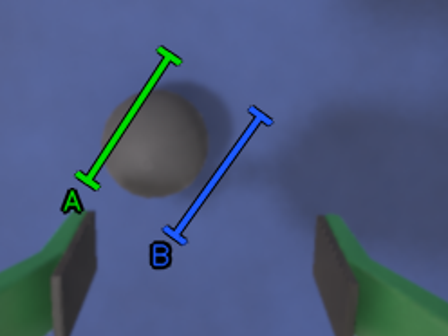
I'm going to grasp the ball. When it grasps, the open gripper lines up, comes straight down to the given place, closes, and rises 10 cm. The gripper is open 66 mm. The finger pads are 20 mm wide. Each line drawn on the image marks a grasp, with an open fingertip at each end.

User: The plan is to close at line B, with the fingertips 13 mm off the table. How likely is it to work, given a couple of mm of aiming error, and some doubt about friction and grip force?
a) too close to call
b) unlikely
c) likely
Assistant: b
